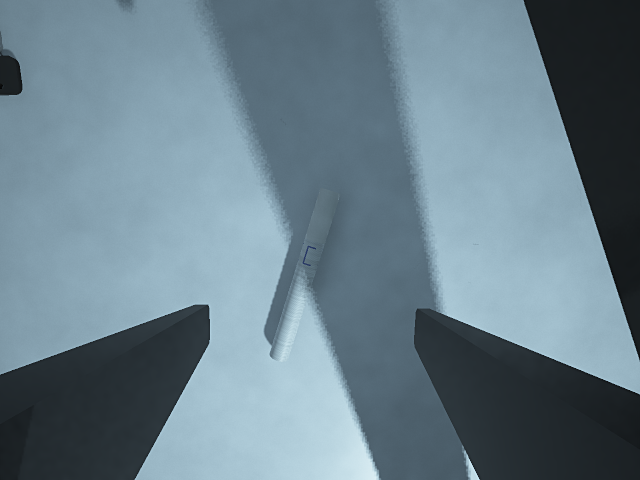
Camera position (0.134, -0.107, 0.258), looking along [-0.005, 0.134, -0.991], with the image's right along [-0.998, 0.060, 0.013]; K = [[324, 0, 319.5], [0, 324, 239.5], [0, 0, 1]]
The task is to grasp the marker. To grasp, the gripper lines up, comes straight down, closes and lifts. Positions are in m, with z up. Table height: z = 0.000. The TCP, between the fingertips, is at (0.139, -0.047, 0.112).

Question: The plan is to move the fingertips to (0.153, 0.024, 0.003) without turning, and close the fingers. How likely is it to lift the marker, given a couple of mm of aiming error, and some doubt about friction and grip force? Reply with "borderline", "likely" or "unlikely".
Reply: likely

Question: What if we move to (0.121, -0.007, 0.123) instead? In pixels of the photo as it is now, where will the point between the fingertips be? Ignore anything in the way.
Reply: (358, 415)

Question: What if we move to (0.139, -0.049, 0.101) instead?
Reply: (312, 312)
